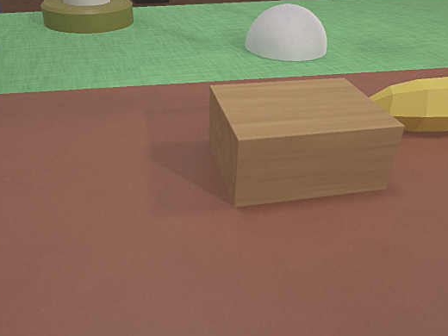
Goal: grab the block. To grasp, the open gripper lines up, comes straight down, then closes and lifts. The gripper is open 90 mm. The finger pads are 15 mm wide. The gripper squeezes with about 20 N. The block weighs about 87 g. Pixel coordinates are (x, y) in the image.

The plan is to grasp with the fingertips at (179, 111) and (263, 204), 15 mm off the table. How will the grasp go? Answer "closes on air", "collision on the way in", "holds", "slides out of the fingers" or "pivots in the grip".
slides out of the fingers
